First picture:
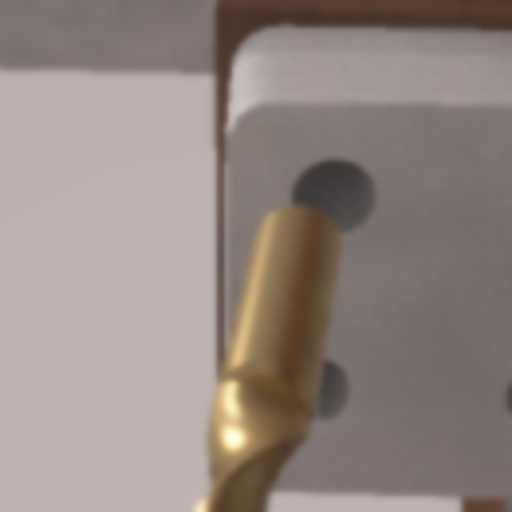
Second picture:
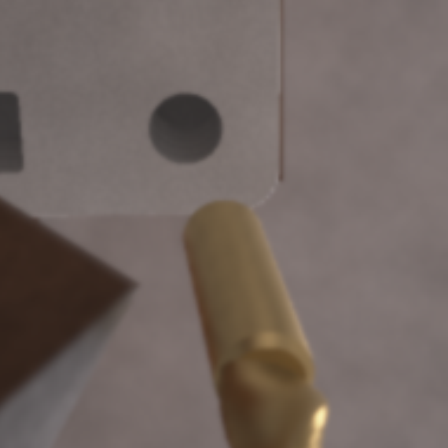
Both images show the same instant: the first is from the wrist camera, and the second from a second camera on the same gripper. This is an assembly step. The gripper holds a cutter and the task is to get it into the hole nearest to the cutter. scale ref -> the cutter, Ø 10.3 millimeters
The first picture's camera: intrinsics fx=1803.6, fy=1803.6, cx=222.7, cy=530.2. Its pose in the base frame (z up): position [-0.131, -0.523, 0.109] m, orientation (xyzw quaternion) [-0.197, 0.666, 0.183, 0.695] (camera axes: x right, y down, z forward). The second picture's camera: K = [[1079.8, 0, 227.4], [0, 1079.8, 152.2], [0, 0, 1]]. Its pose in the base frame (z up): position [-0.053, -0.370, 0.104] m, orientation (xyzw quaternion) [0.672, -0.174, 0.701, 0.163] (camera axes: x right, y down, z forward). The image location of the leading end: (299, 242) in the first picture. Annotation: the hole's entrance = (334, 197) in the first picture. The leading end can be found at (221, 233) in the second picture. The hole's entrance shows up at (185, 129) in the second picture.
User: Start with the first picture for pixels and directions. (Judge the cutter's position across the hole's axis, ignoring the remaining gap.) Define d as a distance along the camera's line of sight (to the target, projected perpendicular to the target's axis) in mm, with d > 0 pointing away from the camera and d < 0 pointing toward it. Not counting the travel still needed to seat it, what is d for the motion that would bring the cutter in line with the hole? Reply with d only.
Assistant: 7.6
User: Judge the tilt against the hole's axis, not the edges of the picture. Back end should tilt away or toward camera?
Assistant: away
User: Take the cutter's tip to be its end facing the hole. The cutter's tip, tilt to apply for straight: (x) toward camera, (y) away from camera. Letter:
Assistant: x
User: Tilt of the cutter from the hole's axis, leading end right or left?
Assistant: Right
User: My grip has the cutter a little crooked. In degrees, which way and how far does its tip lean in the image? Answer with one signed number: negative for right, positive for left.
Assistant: -5°
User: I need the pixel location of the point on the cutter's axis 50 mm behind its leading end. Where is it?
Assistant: (245, 496)
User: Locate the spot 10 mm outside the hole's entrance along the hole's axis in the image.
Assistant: (334, 239)
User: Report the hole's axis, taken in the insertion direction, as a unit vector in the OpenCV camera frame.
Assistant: [0.05, -0.66, 0.75]
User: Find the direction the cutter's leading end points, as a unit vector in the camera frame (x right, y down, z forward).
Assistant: [0.13, -0.60, 0.78]
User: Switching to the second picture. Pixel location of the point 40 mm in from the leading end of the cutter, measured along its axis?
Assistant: (274, 411)
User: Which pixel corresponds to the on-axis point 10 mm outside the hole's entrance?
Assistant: (186, 149)
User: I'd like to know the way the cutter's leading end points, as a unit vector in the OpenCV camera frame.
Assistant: [-0.13, -0.36, 0.92]
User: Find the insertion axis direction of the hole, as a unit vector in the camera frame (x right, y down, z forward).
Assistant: [-0.04, -0.30, 0.95]
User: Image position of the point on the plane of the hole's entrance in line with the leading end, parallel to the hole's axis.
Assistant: (216, 176)
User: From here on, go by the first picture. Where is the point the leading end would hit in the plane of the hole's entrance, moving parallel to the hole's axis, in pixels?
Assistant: (302, 144)
